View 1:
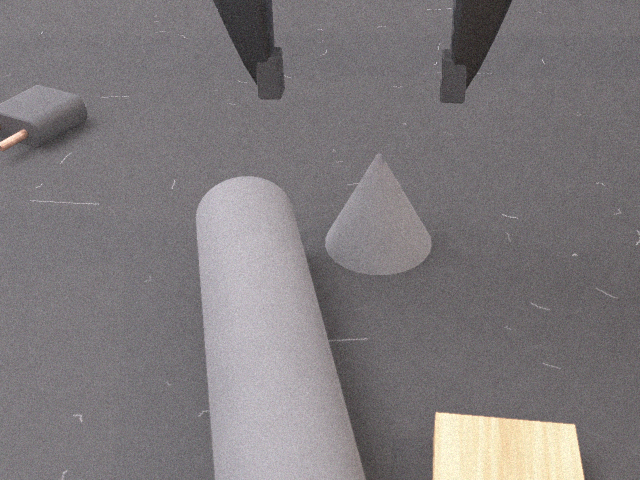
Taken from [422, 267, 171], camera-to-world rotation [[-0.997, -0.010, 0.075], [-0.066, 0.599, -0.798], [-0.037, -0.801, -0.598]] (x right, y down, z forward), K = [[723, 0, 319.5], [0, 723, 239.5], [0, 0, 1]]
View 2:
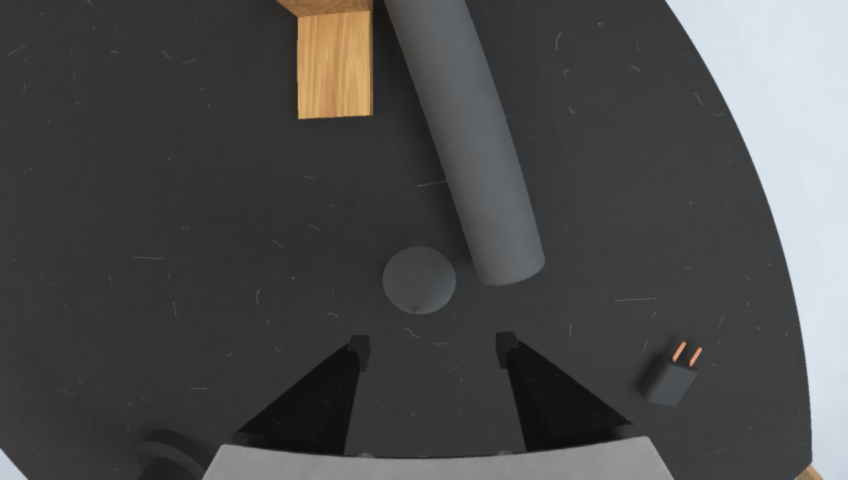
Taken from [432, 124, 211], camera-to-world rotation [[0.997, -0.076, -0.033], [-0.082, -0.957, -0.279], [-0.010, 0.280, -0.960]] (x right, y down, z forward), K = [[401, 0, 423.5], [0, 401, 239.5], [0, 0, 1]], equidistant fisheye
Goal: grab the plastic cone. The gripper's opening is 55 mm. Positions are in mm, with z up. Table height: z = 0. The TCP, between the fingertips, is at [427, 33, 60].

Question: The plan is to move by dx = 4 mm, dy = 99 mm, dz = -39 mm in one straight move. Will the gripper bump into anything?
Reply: Yes

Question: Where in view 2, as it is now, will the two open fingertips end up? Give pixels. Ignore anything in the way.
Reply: [366, 112] and [483, 109]

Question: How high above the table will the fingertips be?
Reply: 20 mm

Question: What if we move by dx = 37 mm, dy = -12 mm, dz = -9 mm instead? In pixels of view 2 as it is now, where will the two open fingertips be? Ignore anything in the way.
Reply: [454, 351] and [567, 344]

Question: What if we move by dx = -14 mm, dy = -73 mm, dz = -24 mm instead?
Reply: [369, 427] and [464, 426]

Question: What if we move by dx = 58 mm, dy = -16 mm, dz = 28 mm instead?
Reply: [514, 402] and [637, 388]
